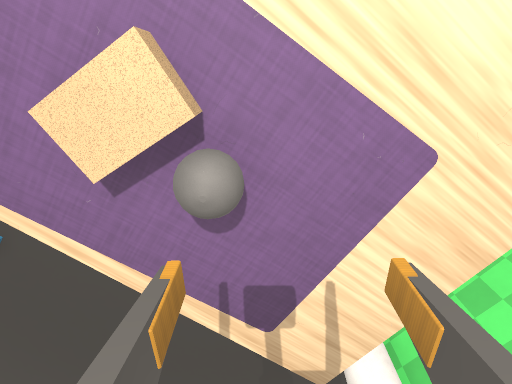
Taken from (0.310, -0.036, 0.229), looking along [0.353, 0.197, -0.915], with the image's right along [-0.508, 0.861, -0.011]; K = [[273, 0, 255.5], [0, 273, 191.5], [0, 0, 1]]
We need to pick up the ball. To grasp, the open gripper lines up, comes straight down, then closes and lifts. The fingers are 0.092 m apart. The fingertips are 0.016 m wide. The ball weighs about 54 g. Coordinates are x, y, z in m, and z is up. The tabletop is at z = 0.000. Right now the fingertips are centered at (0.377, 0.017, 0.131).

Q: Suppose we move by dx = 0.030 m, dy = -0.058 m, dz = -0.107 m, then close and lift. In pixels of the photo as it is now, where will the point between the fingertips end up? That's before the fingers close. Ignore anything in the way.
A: (192, 181)

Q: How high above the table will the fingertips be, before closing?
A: 0.024 m

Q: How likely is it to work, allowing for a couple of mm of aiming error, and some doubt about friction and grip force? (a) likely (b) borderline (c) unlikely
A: a

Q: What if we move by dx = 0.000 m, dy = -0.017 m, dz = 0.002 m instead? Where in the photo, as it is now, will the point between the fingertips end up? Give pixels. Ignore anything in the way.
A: (251, 262)

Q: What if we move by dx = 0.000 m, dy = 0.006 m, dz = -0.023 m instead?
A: (290, 251)

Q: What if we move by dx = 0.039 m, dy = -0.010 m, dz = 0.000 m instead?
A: (224, 321)

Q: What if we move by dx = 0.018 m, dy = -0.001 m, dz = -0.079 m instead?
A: (261, 218)

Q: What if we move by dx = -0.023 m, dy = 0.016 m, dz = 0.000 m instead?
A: (344, 254)

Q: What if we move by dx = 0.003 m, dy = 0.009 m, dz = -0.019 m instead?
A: (292, 262)

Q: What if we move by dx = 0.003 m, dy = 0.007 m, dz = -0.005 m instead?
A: (293, 279)
